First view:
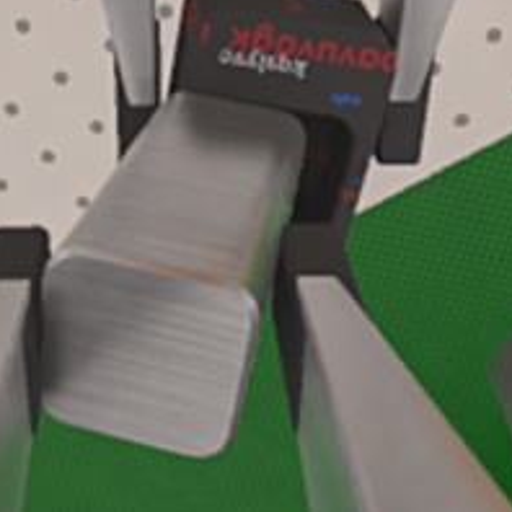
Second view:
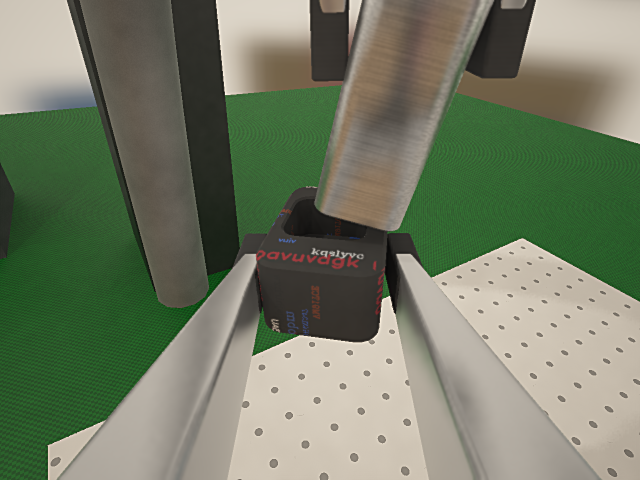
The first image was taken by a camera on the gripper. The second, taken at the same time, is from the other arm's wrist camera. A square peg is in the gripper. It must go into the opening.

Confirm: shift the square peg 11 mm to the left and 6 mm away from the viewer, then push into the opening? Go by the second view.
No. Tilt the square peg's tail end 13.2° to the left and 3.6° away from the viewer, pivoting on its tip. Then make that move, and guide it straight in.
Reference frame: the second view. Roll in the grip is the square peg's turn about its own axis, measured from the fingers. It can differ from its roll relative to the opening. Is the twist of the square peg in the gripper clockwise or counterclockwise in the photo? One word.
clockwise
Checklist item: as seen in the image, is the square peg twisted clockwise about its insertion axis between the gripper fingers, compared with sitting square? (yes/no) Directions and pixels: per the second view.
Yes
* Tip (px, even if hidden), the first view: [223, 169]
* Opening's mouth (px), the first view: [271, 177]
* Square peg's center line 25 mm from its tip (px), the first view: [199, 224]
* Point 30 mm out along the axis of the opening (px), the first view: [289, 253]
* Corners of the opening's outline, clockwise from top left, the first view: [214, 100], [360, 121], [324, 248], [188, 229]
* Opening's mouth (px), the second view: [328, 216]
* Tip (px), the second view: [358, 202]
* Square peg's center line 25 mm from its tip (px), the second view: [380, 133]
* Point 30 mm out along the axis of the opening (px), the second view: [327, 135]
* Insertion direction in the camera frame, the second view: [0.02, 0.84, 0.54]
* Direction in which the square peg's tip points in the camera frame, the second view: [-0.21, 0.78, 0.59]
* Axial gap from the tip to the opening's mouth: 8 mm
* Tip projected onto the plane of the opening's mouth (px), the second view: [357, 224]
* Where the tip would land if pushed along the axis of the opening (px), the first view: [221, 151]
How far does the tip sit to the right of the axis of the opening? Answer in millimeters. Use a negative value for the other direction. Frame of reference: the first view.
-9
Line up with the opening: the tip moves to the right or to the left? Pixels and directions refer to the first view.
Right
